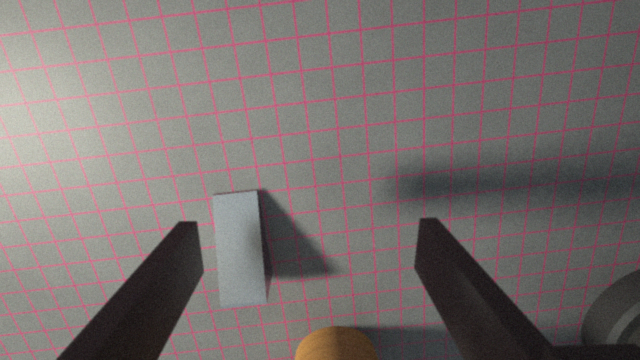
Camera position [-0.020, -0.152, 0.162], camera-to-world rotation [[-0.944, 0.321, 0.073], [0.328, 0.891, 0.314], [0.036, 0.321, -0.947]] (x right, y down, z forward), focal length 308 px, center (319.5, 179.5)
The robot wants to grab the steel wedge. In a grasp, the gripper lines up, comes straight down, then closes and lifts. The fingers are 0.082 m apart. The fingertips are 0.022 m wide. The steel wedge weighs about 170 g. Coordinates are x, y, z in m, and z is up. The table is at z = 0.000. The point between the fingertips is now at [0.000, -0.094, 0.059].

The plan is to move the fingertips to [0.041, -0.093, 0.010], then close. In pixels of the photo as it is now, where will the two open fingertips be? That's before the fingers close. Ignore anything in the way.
[161, 223] and [314, 221]

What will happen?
It's held firmly, and lifts cleanly.

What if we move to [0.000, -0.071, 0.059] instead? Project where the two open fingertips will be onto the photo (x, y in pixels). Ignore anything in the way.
[226, 294] and [429, 289]

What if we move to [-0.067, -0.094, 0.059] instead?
[373, 189] and [594, 187]

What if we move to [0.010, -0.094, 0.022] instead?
[208, 213] and [374, 211]

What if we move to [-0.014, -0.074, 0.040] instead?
[263, 251] and [443, 248]

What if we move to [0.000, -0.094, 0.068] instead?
[192, 261] and [425, 256]

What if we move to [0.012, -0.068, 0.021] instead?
[226, 256] and [382, 253]
